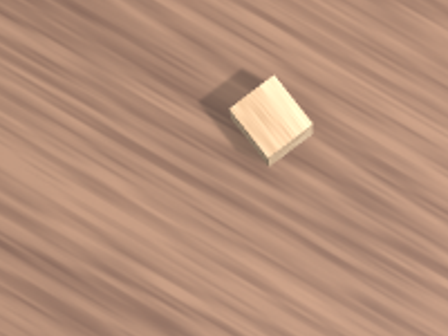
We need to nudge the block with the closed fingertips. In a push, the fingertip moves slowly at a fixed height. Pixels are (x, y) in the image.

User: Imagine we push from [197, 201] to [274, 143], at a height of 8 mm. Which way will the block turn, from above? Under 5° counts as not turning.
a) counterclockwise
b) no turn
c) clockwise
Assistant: a
